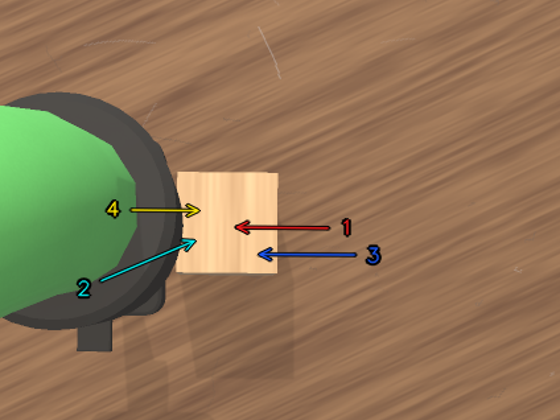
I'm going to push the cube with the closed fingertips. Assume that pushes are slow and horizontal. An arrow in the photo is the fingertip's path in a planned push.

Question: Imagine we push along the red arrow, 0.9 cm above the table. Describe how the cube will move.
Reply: It slides along with almost no turn.
